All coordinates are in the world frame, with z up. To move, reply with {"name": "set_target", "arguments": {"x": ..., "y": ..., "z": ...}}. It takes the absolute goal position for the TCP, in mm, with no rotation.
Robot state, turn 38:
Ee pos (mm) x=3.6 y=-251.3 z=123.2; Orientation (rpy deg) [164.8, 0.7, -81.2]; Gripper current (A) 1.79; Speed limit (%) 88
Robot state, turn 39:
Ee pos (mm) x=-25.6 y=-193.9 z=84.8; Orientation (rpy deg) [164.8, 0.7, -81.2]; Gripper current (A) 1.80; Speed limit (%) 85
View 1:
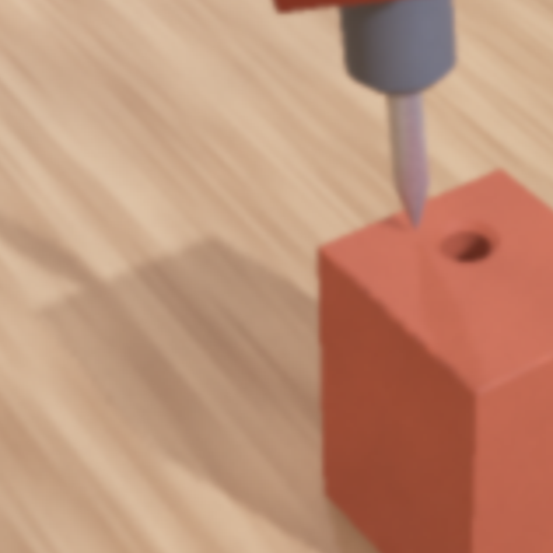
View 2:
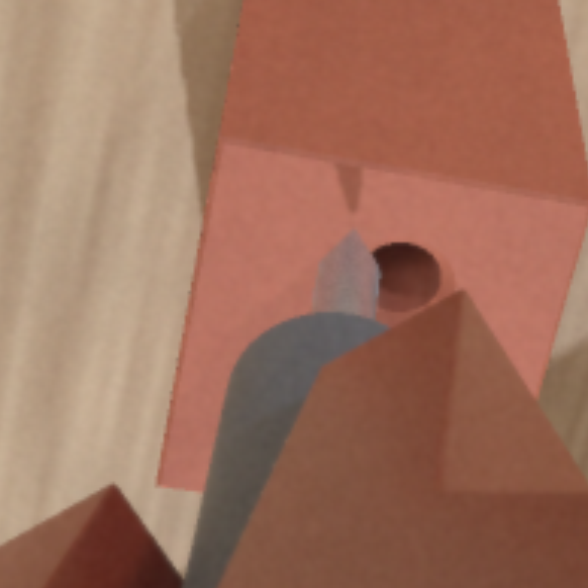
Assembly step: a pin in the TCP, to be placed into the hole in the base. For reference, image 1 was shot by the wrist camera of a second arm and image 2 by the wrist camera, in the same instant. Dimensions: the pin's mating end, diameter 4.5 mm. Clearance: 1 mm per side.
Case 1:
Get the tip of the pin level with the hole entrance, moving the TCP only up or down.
{"name": "set_target", "arguments": {"x": -25.6, "y": -193.9, "z": 83.7}}
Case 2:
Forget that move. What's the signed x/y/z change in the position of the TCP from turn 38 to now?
x=-29.2 y=57.4 z=-38.4
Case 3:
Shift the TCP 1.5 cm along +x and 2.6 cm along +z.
{"name": "set_target", "arguments": {"x": -10.6, "y": -193.9, "z": 110.8}}
